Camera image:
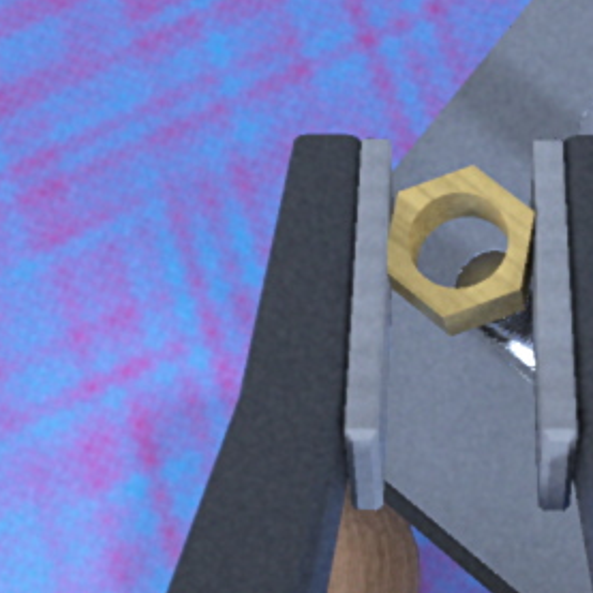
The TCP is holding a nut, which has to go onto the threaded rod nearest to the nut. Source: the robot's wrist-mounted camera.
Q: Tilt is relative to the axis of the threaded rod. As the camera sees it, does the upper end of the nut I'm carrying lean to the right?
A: Yes
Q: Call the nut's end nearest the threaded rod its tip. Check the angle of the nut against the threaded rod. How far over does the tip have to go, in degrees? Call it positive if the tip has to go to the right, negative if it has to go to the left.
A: +10°
